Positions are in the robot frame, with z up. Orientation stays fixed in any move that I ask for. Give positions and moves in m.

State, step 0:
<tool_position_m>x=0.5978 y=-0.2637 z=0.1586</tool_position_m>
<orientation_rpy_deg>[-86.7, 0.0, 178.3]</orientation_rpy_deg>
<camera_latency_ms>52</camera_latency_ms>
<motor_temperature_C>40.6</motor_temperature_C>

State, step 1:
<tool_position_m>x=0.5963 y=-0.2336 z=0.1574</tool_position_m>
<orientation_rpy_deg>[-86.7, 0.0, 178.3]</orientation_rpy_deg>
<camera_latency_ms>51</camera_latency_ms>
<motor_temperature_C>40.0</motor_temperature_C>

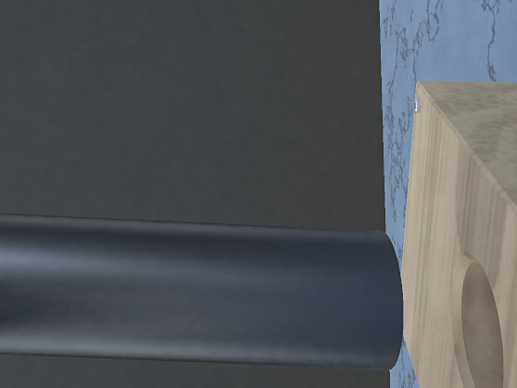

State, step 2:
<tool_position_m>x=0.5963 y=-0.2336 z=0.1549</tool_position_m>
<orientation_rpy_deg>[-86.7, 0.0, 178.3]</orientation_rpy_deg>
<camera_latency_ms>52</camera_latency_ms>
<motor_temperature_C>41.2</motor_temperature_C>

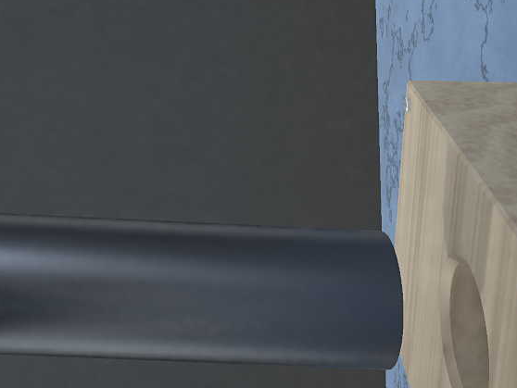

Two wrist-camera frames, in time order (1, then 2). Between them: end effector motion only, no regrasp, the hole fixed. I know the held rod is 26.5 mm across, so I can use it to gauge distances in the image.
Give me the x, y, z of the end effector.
x=0.5963 y=-0.2336 z=0.1549
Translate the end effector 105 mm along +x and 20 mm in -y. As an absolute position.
x=0.7013 y=-0.2536 z=0.1549
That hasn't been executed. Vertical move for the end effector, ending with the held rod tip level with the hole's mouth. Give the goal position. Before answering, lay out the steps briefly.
Now at x=0.5963 y=-0.2336 z=0.1549
Move by x=0.0000 y=0.0000 z=-0.0154
x: 0.5963 + 0.0000 = 0.5963
y: -0.2336 + 0.0000 = -0.2336
z: 0.1549 - 0.0154 = 0.1395
So: x=0.5963 y=-0.2336 z=0.1395
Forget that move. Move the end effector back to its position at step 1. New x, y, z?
x=0.5963 y=-0.2336 z=0.1574
